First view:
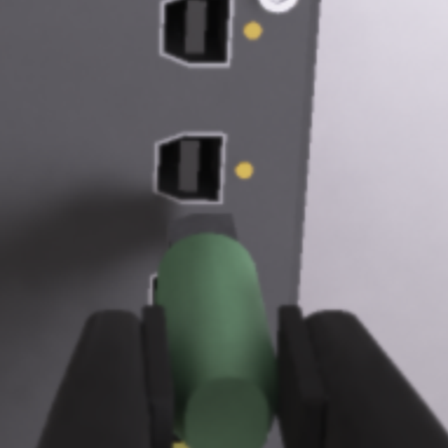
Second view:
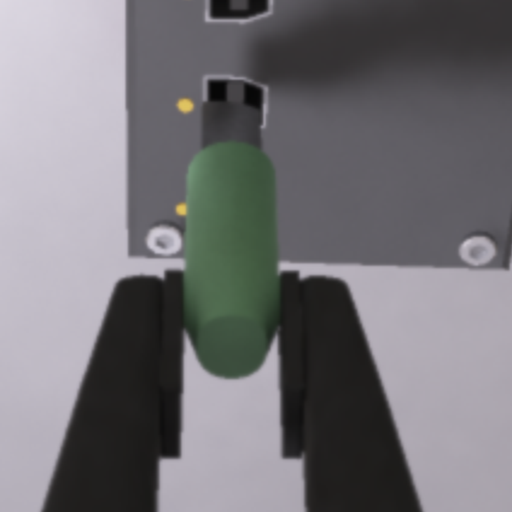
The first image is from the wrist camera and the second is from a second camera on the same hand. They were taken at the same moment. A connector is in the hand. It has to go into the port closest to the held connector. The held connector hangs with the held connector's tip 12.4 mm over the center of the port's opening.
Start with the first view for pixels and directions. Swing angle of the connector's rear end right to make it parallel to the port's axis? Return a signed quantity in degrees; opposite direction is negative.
+1
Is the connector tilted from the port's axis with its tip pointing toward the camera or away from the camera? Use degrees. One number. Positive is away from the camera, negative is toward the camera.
0
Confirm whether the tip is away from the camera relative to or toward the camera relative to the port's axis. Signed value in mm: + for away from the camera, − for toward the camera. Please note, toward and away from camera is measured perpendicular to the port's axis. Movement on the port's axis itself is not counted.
+5
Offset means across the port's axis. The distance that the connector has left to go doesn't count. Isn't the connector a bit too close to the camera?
No
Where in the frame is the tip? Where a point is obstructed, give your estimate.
[199, 244]
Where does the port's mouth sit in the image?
[189, 168]
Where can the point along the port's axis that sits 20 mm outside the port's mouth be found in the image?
[201, 229]
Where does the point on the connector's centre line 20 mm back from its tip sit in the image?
[210, 319]
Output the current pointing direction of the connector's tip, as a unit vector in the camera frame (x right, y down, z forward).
[0.00, -0.34, 0.94]
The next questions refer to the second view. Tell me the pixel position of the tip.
[231, 127]
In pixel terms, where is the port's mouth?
[235, 105]
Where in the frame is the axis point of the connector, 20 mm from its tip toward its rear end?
[231, 223]
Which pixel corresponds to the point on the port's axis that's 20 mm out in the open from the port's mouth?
[233, 194]
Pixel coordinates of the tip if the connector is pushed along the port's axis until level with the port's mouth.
[232, 74]
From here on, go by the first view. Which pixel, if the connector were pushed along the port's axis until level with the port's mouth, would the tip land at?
[191, 205]
